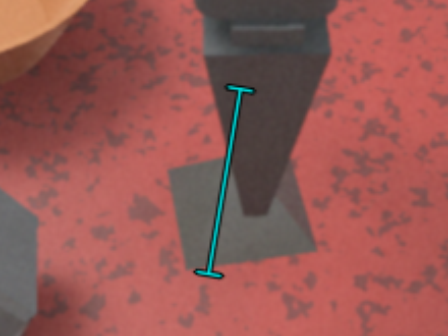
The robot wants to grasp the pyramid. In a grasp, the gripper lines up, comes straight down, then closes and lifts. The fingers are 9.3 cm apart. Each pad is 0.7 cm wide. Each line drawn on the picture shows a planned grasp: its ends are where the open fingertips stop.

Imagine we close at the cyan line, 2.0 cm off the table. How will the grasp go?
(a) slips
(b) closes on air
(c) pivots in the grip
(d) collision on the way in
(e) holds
a
